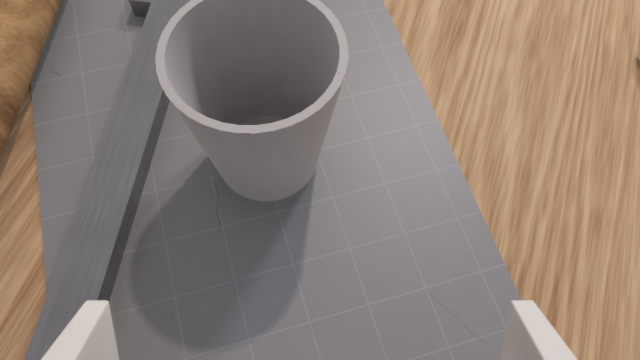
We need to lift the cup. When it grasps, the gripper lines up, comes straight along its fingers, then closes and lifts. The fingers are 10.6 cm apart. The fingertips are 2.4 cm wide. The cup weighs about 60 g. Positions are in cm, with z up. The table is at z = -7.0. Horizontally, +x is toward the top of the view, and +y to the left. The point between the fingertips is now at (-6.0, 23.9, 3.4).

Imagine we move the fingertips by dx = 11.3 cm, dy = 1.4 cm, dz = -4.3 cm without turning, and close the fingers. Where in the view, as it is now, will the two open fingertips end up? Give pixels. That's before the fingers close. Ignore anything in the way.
(158, 89) and (401, 90)

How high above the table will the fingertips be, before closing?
6.1 cm

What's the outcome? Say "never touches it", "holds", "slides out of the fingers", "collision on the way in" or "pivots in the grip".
holds

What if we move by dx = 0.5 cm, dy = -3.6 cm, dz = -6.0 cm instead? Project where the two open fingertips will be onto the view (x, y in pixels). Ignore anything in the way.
(264, 353) and (545, 352)

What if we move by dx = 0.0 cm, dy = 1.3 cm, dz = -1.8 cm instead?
(91, 348) and (442, 347)
